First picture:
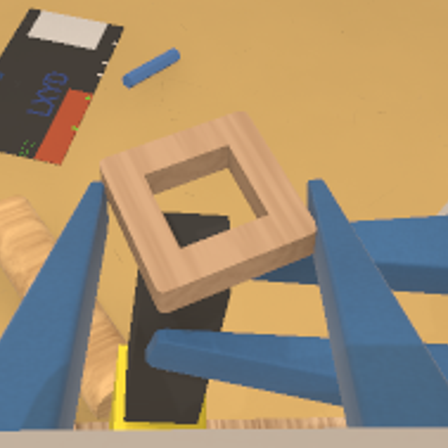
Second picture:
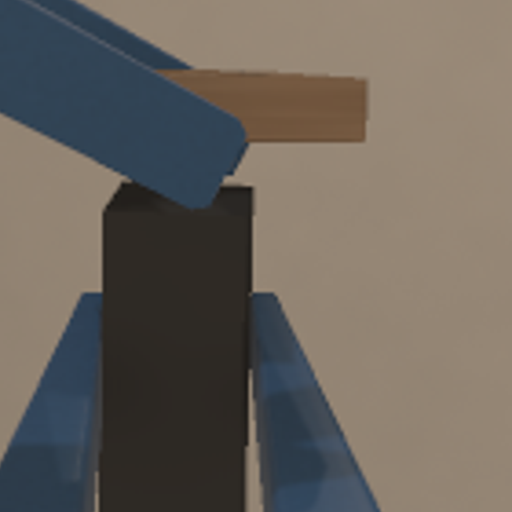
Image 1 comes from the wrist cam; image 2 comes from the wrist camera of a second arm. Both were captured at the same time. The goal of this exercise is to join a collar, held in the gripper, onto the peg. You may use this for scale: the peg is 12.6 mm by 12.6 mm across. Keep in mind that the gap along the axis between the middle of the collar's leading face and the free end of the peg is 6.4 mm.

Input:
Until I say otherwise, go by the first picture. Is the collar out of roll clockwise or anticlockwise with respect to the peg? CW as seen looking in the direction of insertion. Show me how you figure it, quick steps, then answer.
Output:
Across its leading end, its midline runs from (128, 246) to (279, 189)
Matched to the peg, that would run from (123, 218) to (288, 216)
So it's rolled about 24° anticlockwise
Answer: Anticlockwise
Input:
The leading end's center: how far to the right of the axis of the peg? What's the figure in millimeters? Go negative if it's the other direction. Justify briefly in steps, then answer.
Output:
Leading end at (205, 217), peg at (187, 249)
Gap along the axis ≈ 6.4 mm
Pushed straight on, it lands at (200, 242)
Its miss has a component of 11.4 px to the right
Scale that way ≈ 6.86 px/mm
Offset = 11.4 / 6.86 = 1.7 mm
Answer: +1.7
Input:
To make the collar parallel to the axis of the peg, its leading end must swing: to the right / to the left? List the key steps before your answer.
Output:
Leading end at (205, 217)
10 mm back along its center line: (204, 174)
If it were straight, that would be at (214, 174)
The difference has a component of 9.1 px to the left
At about 7.39 px/mm, that's 9.1 / 7.39 = 1.2 mm
Its rear end leans asin(1.2 / 10) = 7° that way, so its leading end points to the right
Answer: Left
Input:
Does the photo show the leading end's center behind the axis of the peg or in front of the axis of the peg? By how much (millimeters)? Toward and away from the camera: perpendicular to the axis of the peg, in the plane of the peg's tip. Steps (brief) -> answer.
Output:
The first picture: leading end at (205, 217), peg at (187, 249)
The second picture: leading end at (195, 133), peg at (181, 197)
Let g be the gap along the axis, d the offset away from the first picture's camera, and s the offset to the right in the first picture
s ≈ 1.7 mm
In the first picture it looks 4.8 mm out along the axis: 0.55 g + 0.83 d - 0.01 s = 4.8
In the second picture it looks 5.8 mm out along the axis: 0.98 g - 0.06 d - 0.21 s = 5.8
Solving: g = 6.4 mm, d = 1.6 mm
Answer: Behind, 1.6 mm
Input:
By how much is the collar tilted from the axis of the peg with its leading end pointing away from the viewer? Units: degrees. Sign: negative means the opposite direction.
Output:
+1
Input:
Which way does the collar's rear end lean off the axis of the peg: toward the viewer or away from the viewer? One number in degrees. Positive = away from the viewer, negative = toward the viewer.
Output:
-1
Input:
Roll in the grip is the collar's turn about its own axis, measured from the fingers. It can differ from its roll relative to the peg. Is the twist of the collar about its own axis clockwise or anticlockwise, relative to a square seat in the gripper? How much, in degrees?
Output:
Anticlockwise, 24°
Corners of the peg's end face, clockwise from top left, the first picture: (145, 210), (229, 215), (231, 290), (142, 285)
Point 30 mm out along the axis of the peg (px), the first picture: (212, 116)
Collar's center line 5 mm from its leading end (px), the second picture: (196, 77)
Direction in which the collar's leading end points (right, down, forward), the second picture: [-0.03, 1.00, -0.03]
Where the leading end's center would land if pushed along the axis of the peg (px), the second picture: (193, 203)
